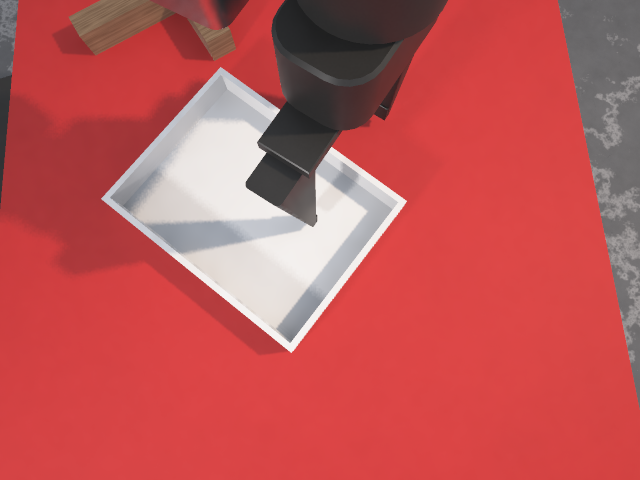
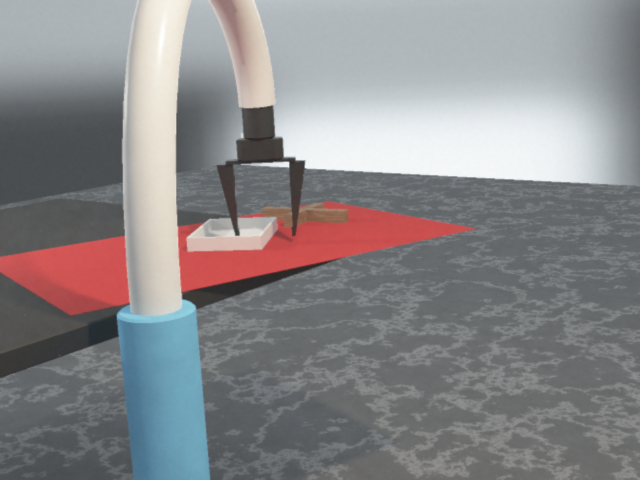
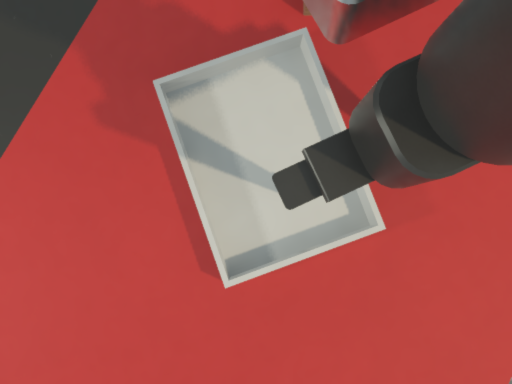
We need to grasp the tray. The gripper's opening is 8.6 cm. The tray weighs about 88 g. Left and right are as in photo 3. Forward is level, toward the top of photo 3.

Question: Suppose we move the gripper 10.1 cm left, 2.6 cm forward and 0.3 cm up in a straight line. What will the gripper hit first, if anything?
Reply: The tray
